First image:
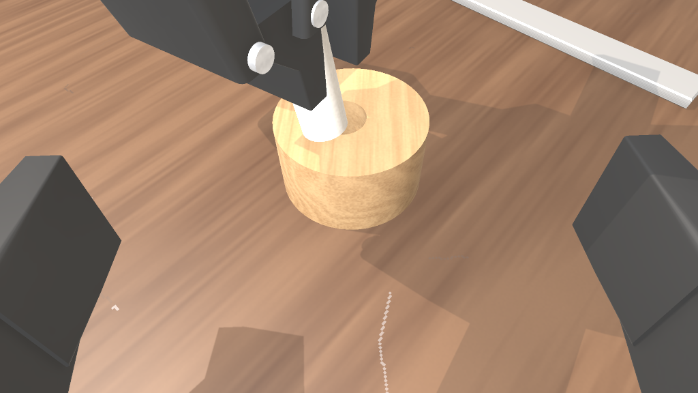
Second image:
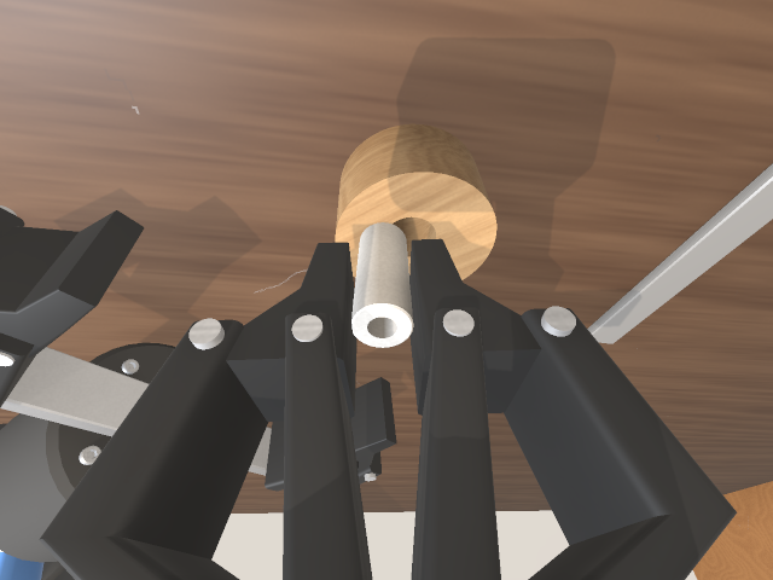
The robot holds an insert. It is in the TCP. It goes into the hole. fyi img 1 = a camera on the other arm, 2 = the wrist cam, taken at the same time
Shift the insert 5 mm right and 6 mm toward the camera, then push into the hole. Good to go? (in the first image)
No. That move goes the wrong way. Swing the insert's back end 8.8 degrees right and 4.3 degrees toward the camera, pivoting on its tip. Shift the insert 5 mm right and 6 mm away from the camera. Then guide it straight in.
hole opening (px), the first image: [341, 117]
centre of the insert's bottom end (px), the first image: [324, 126]
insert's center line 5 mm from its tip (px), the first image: [320, 111]
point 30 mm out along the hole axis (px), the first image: [337, 16]
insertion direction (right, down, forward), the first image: [0.02, 0.61, 0.79]
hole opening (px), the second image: [410, 237]
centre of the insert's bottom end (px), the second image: [383, 243]
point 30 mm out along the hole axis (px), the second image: [421, 330]
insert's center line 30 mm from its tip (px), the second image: [382, 324]
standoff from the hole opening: 2 mm
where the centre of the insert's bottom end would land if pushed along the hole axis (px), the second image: [382, 237]
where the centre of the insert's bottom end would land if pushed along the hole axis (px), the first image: [325, 132]
